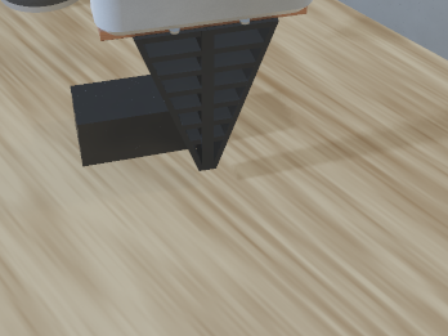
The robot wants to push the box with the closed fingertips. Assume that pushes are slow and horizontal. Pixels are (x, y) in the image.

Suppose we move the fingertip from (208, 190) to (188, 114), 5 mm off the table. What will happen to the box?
It slides, and turns counterclockwise by about 40° (seen from above).
